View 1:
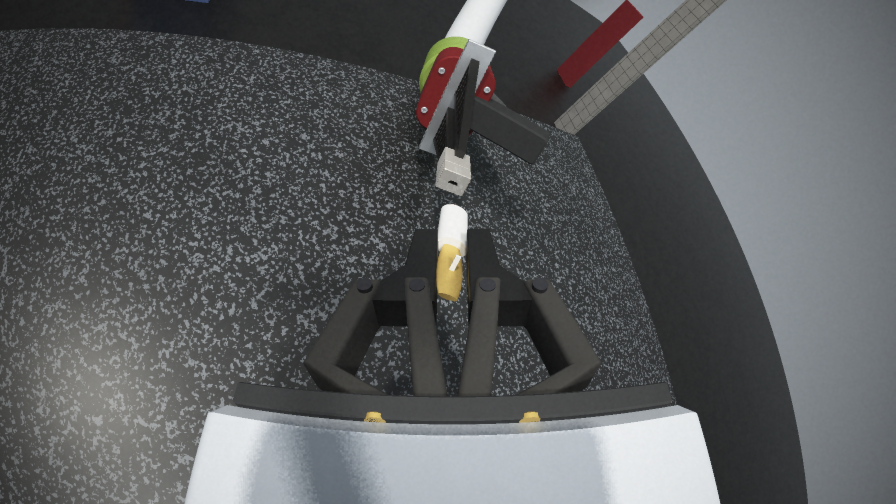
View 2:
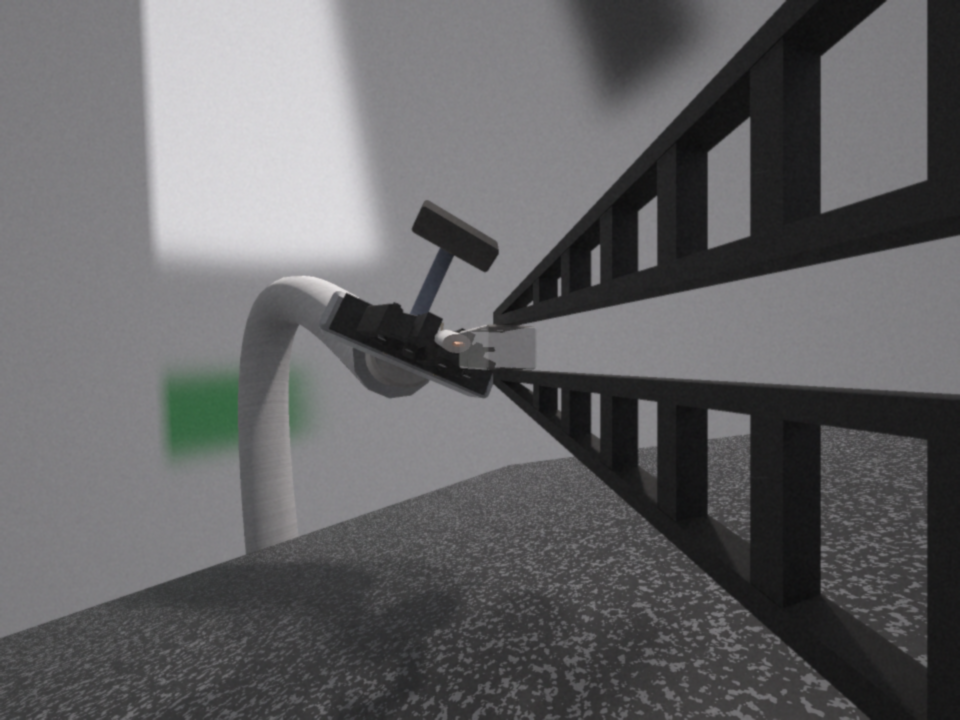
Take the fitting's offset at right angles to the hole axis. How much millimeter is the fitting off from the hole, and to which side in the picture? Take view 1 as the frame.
0.9 mm to the right
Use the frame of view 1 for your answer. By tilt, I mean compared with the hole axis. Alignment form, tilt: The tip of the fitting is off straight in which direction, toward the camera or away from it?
The tip is off straight by 9.1° away from the camera.
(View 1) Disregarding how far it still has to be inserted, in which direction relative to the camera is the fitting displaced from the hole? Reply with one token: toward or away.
toward
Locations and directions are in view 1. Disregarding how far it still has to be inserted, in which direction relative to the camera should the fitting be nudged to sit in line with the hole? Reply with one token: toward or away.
away
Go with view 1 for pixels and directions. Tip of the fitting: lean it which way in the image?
Left
